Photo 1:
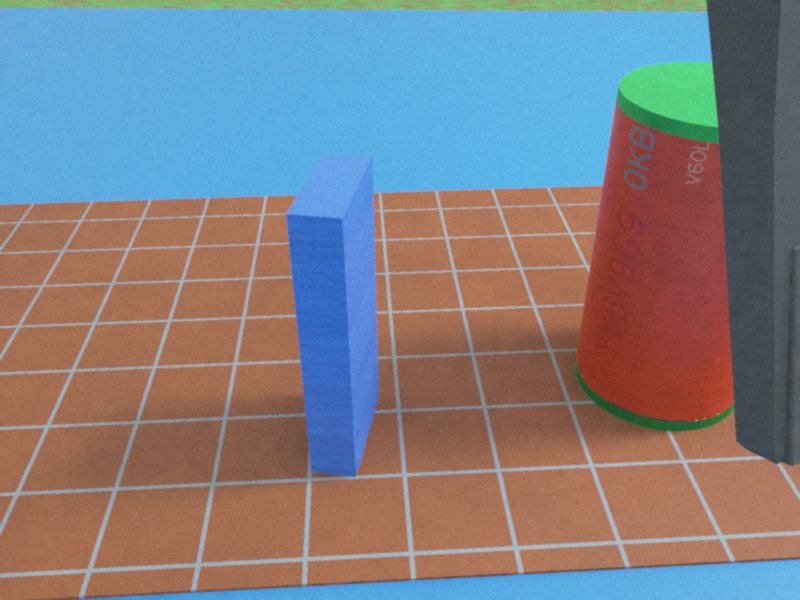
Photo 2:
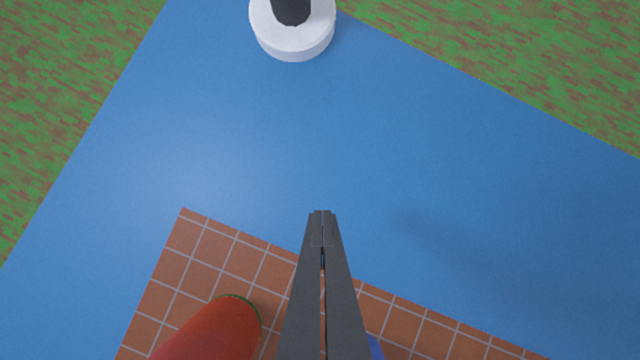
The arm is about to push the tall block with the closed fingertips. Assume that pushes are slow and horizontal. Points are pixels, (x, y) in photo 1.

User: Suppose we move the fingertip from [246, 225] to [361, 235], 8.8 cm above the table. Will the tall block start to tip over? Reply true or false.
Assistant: true
